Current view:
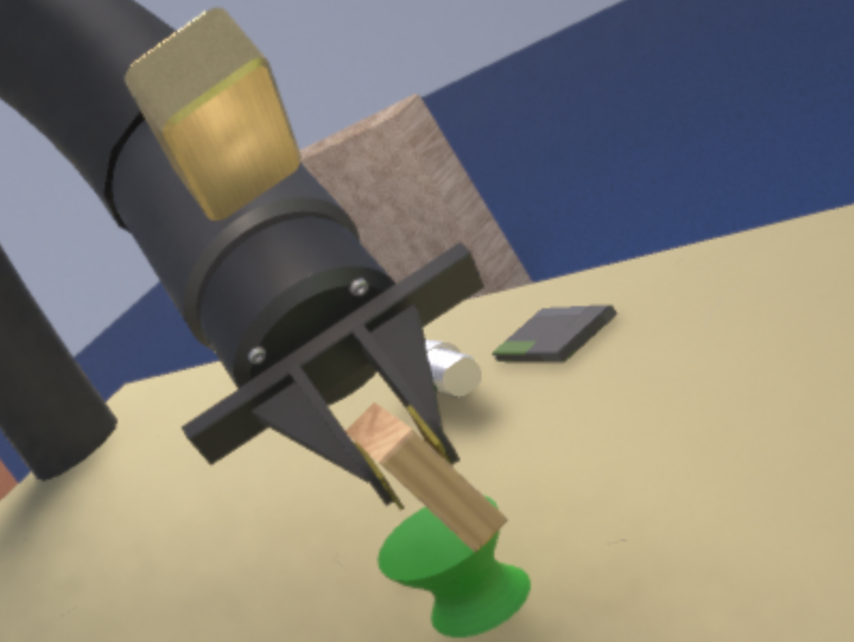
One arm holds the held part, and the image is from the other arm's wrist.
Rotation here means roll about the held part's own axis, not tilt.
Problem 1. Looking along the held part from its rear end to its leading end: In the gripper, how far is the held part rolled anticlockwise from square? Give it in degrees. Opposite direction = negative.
-12
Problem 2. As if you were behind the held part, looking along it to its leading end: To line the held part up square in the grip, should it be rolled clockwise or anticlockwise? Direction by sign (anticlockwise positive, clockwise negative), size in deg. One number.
12
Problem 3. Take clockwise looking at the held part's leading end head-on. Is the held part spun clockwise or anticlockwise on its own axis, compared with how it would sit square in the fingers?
Anticlockwise
